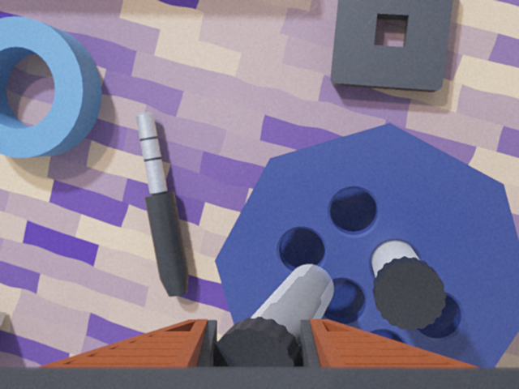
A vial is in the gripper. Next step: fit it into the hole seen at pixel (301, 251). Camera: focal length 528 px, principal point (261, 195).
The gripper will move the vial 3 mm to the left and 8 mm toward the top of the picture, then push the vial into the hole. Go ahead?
No. Swing the vial's back end 8° to the right, pivoting on its tip. Then make that move, and slide it straight in.

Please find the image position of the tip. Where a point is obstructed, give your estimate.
(311, 286)

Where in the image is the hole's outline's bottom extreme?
(301, 274)

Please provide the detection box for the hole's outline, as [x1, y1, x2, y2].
[278, 228, 325, 274]

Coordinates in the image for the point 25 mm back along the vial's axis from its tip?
(292, 313)

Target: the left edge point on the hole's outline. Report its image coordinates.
(278, 251)

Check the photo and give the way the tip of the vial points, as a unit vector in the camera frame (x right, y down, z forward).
[0.28, -0.10, 0.96]

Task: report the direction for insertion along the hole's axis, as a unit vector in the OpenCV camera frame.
[0.15, -0.10, 0.98]

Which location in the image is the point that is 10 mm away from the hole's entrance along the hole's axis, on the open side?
(299, 259)

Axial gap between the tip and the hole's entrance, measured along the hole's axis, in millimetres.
Unclear when looking along the axis: about 5 to 22 mm. A look from the side would settle it.

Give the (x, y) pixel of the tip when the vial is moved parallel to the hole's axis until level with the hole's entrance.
(312, 277)
